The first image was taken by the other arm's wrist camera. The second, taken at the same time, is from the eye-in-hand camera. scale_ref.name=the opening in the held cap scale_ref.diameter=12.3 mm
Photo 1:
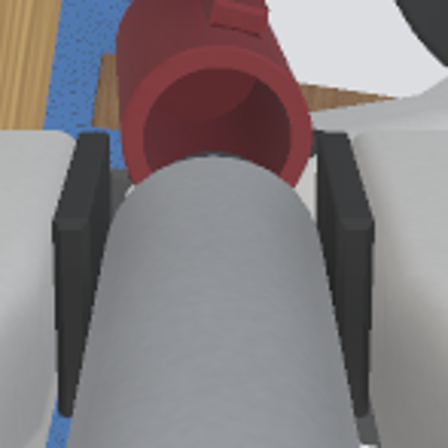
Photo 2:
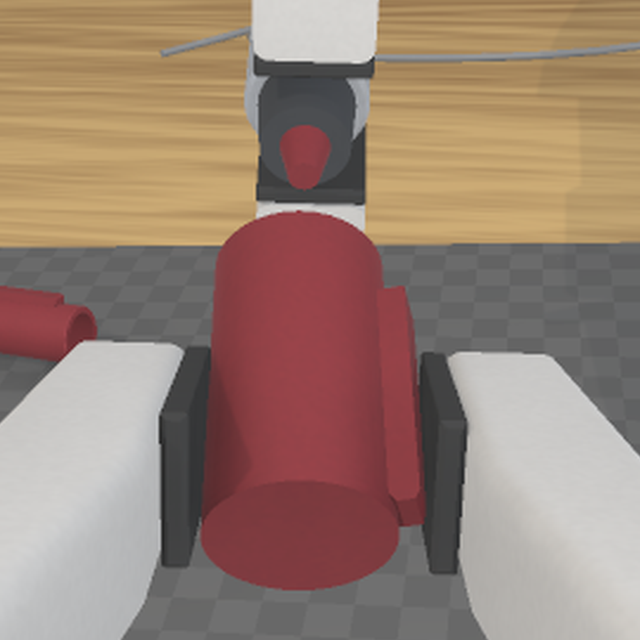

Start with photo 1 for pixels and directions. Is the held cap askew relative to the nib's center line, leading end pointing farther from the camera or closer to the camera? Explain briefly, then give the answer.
Leading end at (217, 139)
30 mm back along its center line: (194, 50)
If it were straight, that would be at (216, 59)
The difference has a component of 9.7 px closer to the camera
At about 9.77 px/mm, that's 9.7 / 9.77 = 1.0 mm
Its rear end leans asin(1.0 / 30) = 2° that way, so its leading end points farther from the camera
So: Farther
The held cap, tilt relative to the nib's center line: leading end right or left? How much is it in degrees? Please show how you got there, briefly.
Leading end at (217, 139)
30 mm back along its center line: (194, 50)
If it were straight, that would be at (216, 59)
The difference has a component of 22.1 px left
At about 10.01 px/mm, that's 22.1 / 10.01 = 2.2 mm
Its rear end leans asin(2.2 / 30) = 4° that way, so its leading end points right
So: Right, 4 deg
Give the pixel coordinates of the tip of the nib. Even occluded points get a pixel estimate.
(213, 195)
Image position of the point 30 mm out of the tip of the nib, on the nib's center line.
(213, 96)
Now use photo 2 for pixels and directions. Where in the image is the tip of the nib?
(303, 176)
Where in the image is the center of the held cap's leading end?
(298, 272)
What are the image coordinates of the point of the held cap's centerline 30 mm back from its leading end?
(300, 536)
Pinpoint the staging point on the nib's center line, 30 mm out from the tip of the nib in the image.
(294, 381)
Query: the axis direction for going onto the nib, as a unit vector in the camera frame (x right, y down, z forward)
[0.02, -0.74, 0.67]
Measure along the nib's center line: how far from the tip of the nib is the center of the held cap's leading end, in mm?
15.7 mm
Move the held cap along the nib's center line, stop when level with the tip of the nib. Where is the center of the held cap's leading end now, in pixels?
(303, 173)
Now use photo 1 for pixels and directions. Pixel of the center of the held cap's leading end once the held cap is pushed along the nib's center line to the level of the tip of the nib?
(217, 196)
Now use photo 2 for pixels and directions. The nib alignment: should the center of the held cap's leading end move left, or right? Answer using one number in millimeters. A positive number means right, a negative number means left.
0.1
